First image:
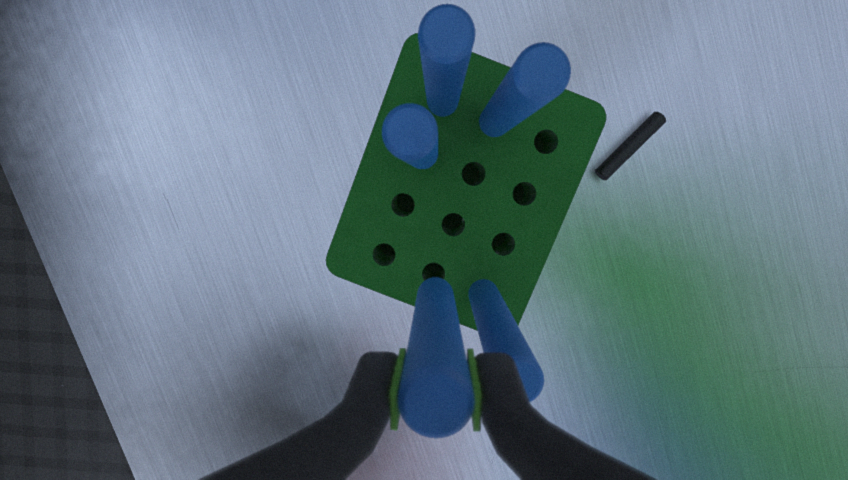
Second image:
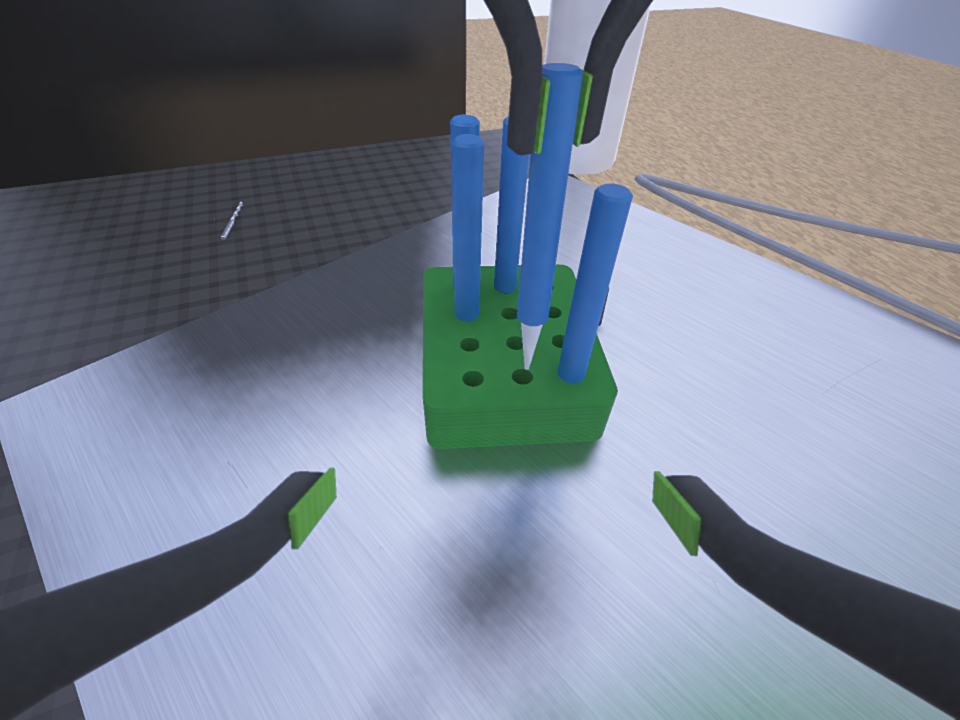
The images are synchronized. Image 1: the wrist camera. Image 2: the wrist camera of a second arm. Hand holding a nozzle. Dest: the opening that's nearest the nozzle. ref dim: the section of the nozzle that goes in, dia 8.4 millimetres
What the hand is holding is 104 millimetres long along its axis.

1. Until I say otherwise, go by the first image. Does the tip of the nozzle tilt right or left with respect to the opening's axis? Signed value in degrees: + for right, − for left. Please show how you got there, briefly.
Tip at (435, 280)
50 mm back along its center line: (435, 314)
If it were straight, that would be at (434, 321)
The difference has a component of 1.3 px right
At about 3.83 px/mm, that's 1.3 / 3.83 = 0.3 mm
Its back end leans asin(0.3 / 50) = 0° that way
So: 0
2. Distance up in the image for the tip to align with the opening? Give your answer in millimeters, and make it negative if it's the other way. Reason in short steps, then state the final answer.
Tip at (435, 280), opening at (433, 273)
Gap along the axis ≈ 6.0 mm
Pushed straight in, it lands at (435, 277)
Its miss has a component of 3.5 px down in the image
Scale that way ≈ 2.58 px/mm
Offset = 3.5 / 2.58 = 1.4 mm
So: 1.4
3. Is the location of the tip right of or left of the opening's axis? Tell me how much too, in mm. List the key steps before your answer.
Tip at (435, 280), opening at (433, 273)
Gap along the axis ≈ 6.0 mm
Pushed straight in, it lands at (435, 277)
Its miss has a component of 1.7 px right
Scale that way ≈ 2.63 px/mm
Offset = 1.7 / 2.63 = 0.6 mm
So: Right, 0.6 mm
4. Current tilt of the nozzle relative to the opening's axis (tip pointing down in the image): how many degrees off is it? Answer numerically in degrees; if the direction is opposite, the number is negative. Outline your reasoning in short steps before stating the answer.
Tip at (435, 280)
50 mm back along its center line: (435, 314)
If it were straight, that would be at (434, 321)
The difference has a component of 7.7 px up in the image
At about 3.71 px/mm, that's 7.7 / 3.71 = 2.1 mm
Its back end leans asin(2.1 / 50) = 2° that way, so its tip points down in the image
So: 2
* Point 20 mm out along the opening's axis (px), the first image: (433, 285)
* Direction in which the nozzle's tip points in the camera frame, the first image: [0.02, -0.09, 1.00]
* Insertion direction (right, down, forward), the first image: [0.03, -0.13, 0.99]
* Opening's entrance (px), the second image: (522, 376)
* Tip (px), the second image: (526, 368)
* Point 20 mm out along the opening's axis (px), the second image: (527, 340)
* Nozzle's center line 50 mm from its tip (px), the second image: (539, 257)
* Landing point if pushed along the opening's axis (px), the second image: (525, 378)
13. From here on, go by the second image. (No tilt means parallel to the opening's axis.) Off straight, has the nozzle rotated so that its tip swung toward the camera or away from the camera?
Toward the camera
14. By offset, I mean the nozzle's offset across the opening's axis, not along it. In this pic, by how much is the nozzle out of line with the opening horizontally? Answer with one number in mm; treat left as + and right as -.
-1.3 mm
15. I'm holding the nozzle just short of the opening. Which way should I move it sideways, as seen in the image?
Left.
